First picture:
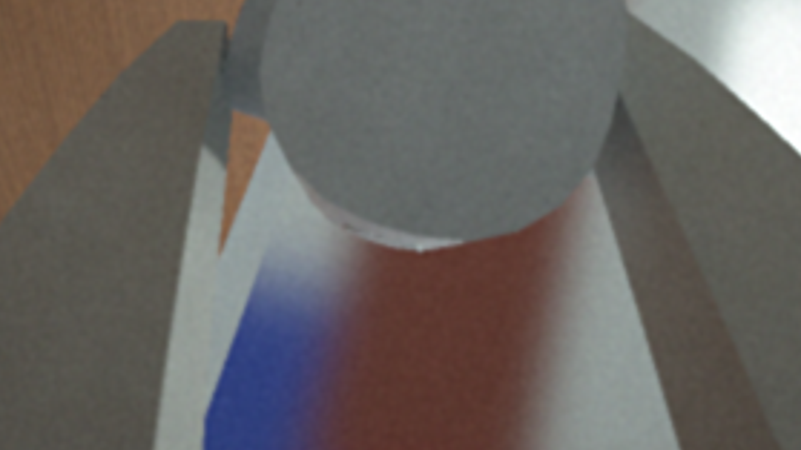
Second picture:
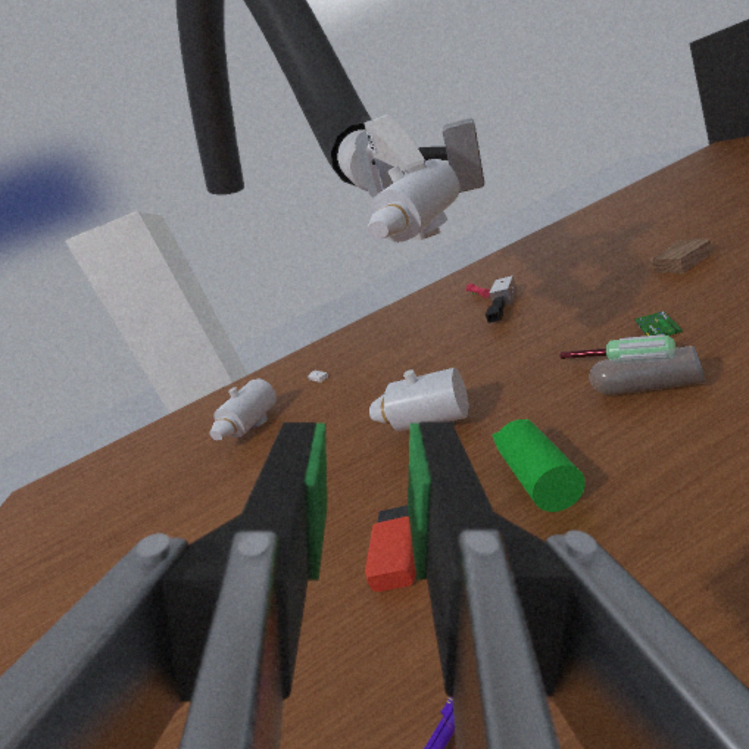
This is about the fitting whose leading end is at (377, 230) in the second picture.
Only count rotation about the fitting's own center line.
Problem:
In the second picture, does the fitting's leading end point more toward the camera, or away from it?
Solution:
toward

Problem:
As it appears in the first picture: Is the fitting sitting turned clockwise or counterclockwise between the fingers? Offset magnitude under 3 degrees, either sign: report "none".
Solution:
clockwise
